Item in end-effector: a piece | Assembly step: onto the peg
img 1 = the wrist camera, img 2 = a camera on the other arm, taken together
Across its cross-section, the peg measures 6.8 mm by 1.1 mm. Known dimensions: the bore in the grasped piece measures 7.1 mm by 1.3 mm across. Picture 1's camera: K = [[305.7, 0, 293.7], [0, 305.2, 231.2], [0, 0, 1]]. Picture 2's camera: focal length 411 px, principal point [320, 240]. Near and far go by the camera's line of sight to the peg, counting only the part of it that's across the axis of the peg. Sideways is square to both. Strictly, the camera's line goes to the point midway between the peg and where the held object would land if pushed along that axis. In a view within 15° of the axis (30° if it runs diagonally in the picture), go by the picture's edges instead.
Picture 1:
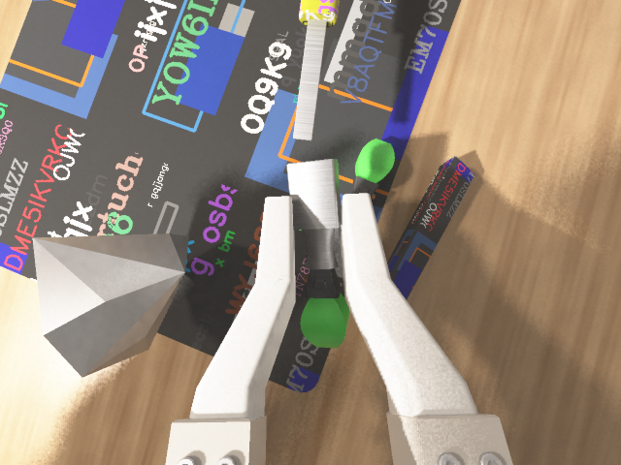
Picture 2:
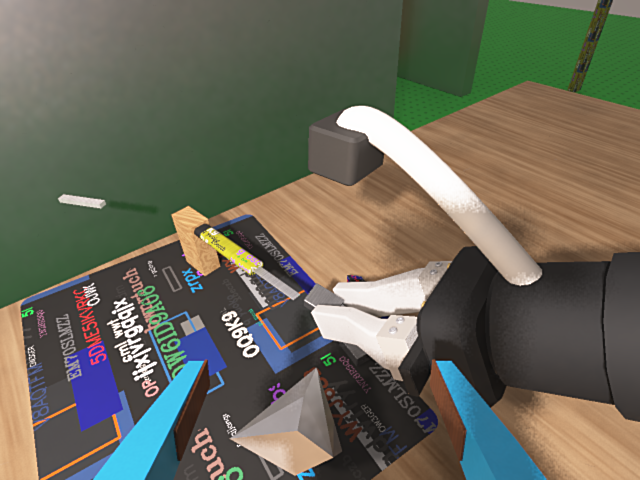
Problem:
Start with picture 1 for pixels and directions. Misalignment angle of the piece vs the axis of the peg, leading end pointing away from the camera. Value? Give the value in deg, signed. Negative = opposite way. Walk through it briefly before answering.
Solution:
If it were straight, the piece would be seen about 75° from end-on
It's seen about 89° from end-on
Its rear end leans 89 - 75 = 14° away from the camera, so its leading end points towards the camera
Answer: -14
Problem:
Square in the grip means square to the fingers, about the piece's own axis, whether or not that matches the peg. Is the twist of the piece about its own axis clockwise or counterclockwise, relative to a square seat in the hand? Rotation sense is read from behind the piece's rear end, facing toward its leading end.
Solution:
counterclockwise
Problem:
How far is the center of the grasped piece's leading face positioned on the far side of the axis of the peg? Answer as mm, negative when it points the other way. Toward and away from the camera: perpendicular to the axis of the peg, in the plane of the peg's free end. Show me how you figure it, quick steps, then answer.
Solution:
Picture 1: leading end at [312, 161], peg at [302, 139]
Picture 2: leading end at [310, 294], peg at [296, 297]
Let g be the gap along the axis, d the offset away from picture 1's camera, and s the offset to the right in picture 1
s ≈ 4.3 mm
In picture 1 it looks 6.4 mm out along the axis: 0.95 g + 0.31 d - 0.01 s = 6.4
In picture 2 it looks -6.8 mm across the axis (down is positive): 0.57 d - 0.82 s = -6.8
Solving: g = 8.7 mm, d = -5.7 mm
Answer: -5.7
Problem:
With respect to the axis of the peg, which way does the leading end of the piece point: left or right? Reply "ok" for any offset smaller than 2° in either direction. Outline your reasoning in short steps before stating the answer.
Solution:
Leading end at [312, 161]
50 mm back along its center line: [324, 301]
If it were straight, that would be at [293, 311]
The difference has a component of 31.9 px right
At about 2.9 px/mm, that's 31.9 / 2.9 = 11.0 mm
Its rear end leans asin(11.0 / 50) = 13° that way, so its leading end points left
Answer: left
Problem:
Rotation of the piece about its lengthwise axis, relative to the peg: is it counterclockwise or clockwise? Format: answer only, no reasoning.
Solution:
counterclockwise
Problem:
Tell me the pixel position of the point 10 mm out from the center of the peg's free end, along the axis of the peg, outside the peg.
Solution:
[298, 167]
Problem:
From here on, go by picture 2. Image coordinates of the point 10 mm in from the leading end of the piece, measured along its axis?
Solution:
[322, 302]
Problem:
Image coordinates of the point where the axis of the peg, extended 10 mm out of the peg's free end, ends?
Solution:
[307, 304]
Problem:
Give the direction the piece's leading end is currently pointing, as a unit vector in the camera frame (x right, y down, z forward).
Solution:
[-0.84, -0.48, 0.26]
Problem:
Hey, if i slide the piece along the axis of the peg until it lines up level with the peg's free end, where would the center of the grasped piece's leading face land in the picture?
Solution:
[301, 288]
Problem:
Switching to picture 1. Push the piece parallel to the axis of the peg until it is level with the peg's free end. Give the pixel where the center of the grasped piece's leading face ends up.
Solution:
[315, 135]
